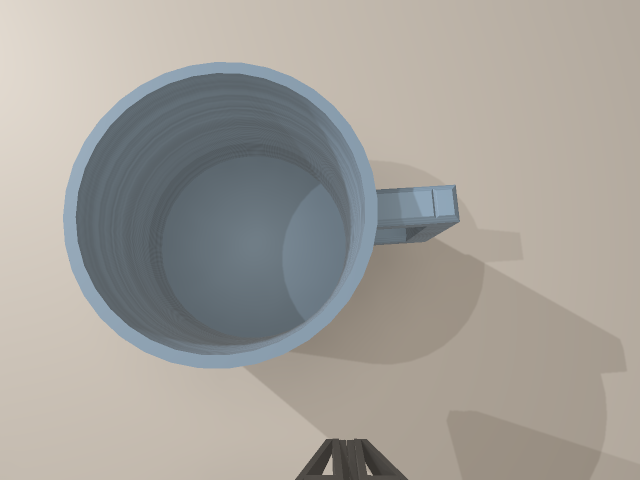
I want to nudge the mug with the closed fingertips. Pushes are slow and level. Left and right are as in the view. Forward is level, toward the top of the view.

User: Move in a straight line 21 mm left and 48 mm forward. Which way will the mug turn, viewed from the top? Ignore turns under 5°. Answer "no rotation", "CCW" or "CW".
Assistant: no rotation

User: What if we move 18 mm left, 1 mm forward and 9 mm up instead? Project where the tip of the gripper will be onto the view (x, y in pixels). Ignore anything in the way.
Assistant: (275, 453)

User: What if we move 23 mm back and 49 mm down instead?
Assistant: (336, 472)
